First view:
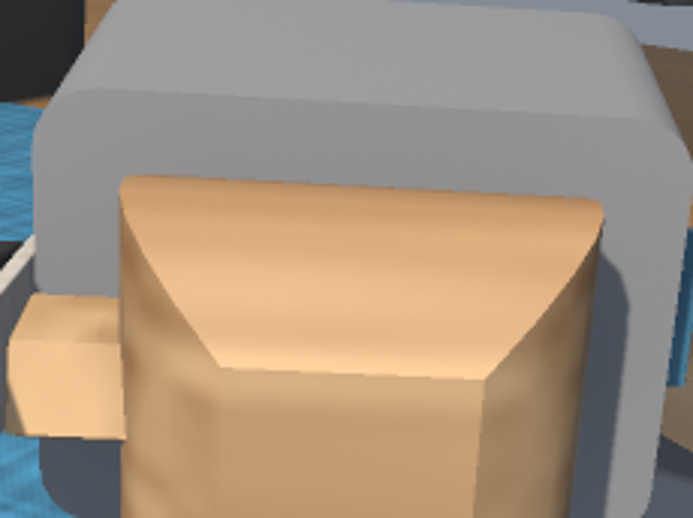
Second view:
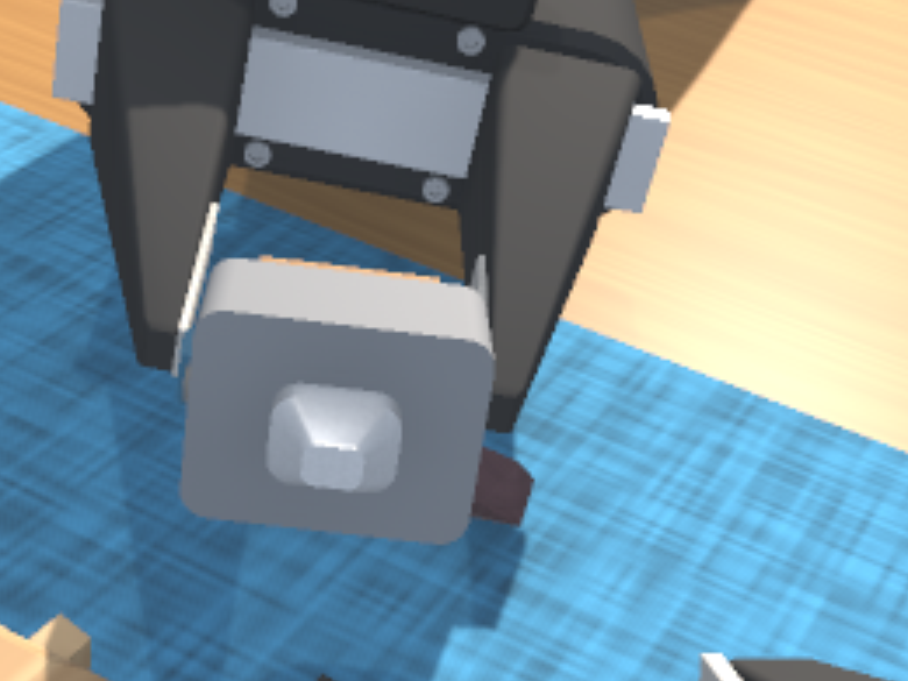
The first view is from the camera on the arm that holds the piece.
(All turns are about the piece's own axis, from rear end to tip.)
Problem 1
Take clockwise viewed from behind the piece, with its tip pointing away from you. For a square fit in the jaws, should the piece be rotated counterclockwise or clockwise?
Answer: counterclockwise

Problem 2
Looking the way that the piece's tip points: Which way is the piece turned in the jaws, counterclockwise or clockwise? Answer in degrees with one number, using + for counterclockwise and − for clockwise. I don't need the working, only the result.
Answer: -4.1
